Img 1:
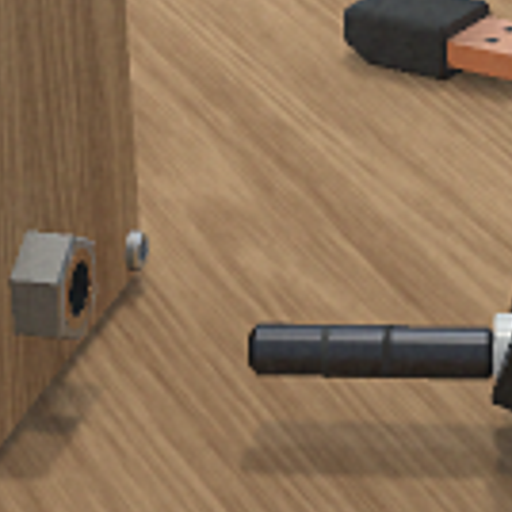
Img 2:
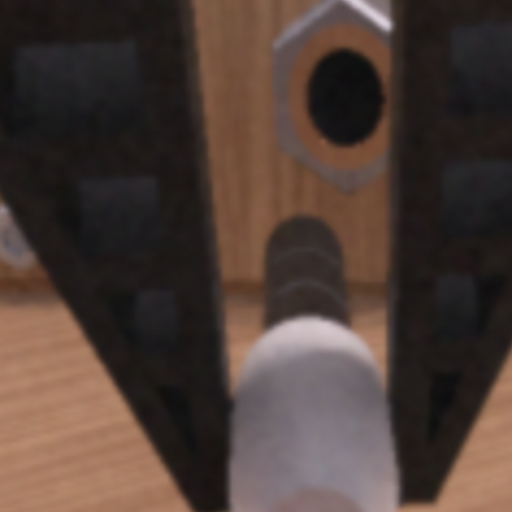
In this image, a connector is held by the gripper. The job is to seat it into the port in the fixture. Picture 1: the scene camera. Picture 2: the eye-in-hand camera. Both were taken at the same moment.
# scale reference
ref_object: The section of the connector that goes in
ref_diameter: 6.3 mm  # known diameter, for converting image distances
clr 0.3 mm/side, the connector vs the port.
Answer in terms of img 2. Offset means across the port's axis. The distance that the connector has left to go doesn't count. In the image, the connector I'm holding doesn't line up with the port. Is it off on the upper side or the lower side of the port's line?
lower
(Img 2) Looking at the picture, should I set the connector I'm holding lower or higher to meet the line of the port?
higher
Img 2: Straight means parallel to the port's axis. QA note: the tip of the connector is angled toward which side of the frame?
Left
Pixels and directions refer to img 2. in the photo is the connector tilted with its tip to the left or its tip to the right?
left
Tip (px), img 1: (250, 349)
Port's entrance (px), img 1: (79, 288)
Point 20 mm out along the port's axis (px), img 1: (232, 303)
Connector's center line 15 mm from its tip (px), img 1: (372, 351)
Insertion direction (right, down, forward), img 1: [-0.96, -0.05, 0.29]
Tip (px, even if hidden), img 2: (303, 258)
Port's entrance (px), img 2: (345, 98)
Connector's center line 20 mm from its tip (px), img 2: (307, 349)
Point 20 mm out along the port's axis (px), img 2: (308, 163)
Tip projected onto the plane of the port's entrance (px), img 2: (343, 179)
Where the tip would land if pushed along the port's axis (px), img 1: (80, 332)
